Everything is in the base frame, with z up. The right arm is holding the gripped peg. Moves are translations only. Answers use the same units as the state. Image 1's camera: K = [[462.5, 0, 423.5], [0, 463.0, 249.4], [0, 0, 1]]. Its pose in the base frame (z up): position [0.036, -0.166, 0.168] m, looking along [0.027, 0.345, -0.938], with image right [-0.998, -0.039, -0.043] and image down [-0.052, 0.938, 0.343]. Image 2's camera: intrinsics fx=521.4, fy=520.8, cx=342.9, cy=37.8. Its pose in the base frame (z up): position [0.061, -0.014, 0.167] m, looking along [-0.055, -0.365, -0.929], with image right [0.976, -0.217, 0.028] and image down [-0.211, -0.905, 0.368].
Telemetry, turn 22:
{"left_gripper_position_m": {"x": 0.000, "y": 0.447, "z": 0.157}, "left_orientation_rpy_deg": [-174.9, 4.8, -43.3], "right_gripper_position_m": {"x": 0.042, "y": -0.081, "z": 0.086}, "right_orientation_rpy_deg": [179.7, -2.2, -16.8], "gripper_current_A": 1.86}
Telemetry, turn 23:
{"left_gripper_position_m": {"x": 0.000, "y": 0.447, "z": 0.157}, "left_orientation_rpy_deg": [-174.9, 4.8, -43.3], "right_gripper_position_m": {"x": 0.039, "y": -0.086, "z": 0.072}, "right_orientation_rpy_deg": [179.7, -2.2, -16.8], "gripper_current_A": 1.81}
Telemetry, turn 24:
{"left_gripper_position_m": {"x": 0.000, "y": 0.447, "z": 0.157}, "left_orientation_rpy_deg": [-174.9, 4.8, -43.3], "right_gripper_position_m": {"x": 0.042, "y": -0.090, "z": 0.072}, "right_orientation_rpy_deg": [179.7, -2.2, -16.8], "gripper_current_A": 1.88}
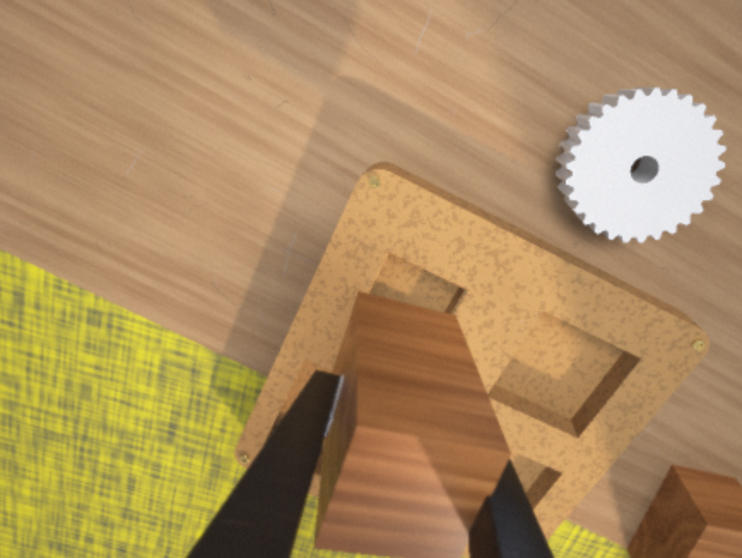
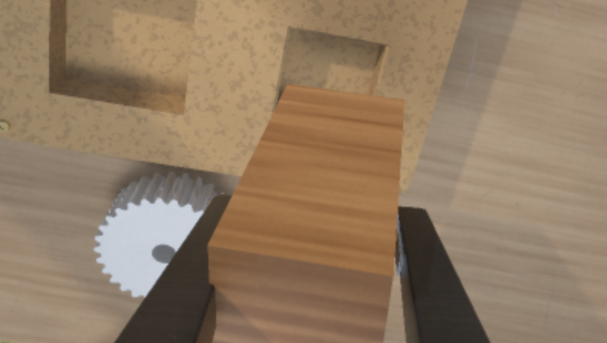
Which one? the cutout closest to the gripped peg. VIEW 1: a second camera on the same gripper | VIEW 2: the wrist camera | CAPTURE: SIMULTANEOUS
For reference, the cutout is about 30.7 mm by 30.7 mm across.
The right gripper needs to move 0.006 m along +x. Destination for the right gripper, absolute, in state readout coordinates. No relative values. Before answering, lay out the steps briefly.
Now at {"x": 0.042, "y": -0.090, "z": 0.072}
Move by {"x": 0.006, "y": 0.000, "z": 0.000}
x: 0.042 + 0.006 = 0.048
y: -0.090 + 0.000 = -0.090
z: 0.072 + 0.000 = 0.072
Answer: {"x": 0.048, "y": -0.090, "z": 0.072}
